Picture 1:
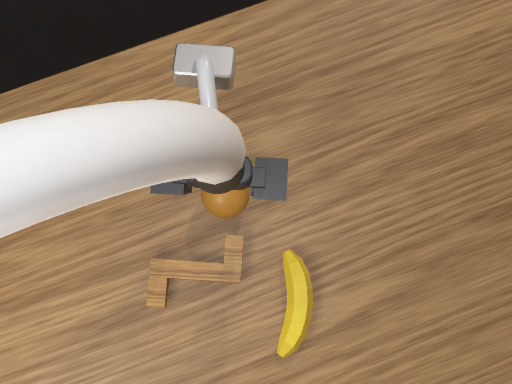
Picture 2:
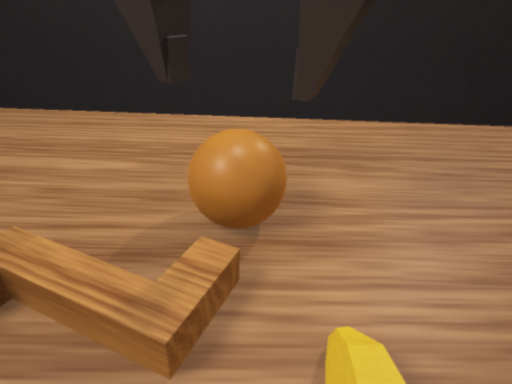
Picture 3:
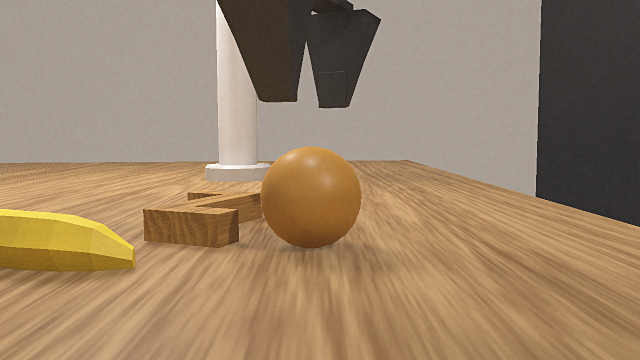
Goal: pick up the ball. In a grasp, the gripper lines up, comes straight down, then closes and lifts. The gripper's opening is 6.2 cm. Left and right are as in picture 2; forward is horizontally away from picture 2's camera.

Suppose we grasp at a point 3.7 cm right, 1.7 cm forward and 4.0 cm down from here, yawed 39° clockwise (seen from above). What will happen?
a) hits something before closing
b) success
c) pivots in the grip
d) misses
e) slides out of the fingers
d
